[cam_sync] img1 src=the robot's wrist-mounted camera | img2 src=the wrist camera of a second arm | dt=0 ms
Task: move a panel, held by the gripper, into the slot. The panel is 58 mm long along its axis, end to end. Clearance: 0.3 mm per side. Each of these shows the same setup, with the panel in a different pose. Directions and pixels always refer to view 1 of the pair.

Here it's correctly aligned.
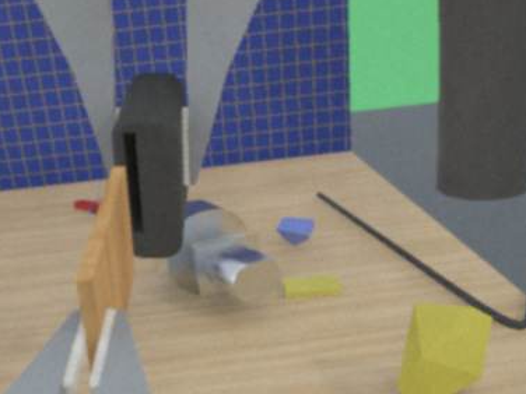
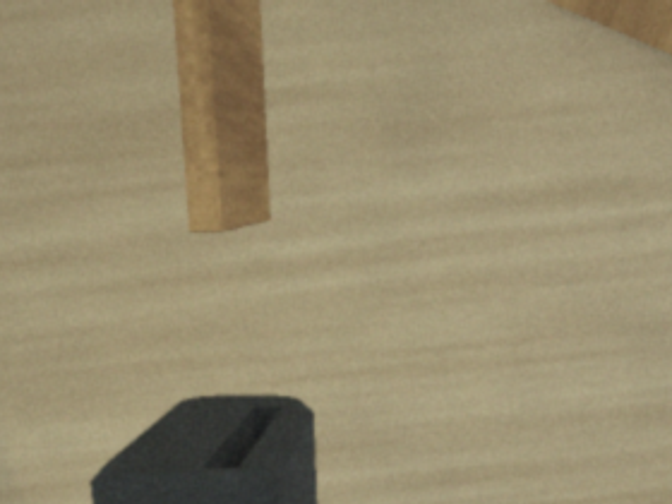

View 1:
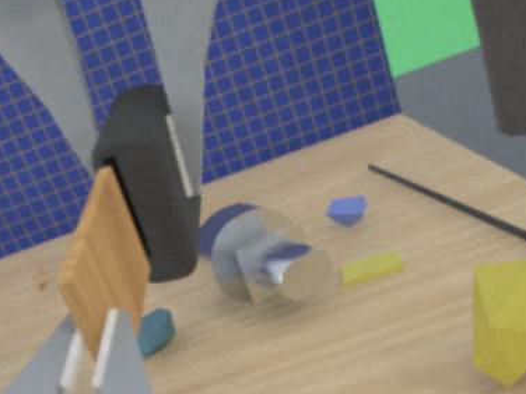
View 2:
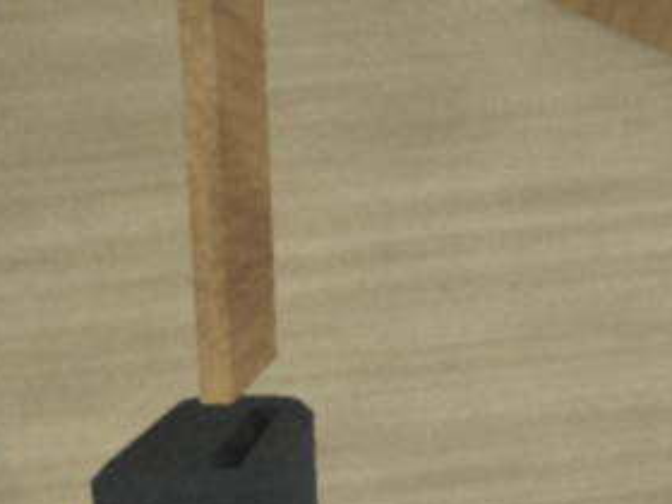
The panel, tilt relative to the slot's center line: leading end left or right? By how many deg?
right, 0.4 degrees

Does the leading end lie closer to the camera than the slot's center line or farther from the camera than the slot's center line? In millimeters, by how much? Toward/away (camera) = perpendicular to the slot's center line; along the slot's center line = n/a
0.0 mm

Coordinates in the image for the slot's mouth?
[128, 210]

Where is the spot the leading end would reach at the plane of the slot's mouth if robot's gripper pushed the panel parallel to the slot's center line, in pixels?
[128, 210]
